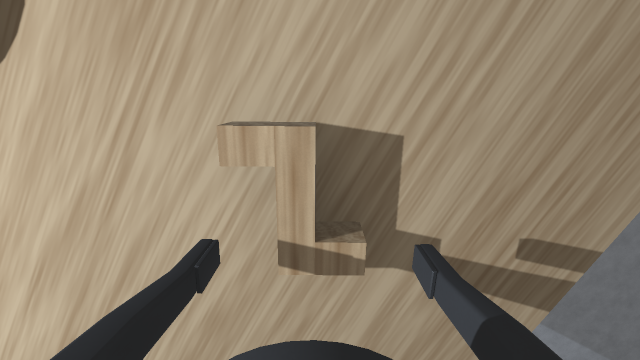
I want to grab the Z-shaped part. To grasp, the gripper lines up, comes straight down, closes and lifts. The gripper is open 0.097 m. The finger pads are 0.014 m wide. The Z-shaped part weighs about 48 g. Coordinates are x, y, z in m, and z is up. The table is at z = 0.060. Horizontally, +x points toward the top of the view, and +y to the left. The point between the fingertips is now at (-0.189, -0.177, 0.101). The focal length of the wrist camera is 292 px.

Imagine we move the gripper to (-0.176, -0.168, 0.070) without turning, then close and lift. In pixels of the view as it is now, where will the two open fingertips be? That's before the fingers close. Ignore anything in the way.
(220, 204) and (384, 208)

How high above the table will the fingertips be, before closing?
0.010 m

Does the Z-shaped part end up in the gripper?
Yes.

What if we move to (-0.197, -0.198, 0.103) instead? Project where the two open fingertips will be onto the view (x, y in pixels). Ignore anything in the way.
(262, 268) and (455, 272)

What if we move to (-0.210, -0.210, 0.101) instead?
(287, 288) and (473, 292)

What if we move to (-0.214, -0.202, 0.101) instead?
(272, 294) and (457, 298)

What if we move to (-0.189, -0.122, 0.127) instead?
(68, 282) and (301, 287)

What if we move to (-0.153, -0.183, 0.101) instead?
(226, 182) and (433, 187)

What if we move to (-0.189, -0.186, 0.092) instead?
(242, 242) and (423, 246)
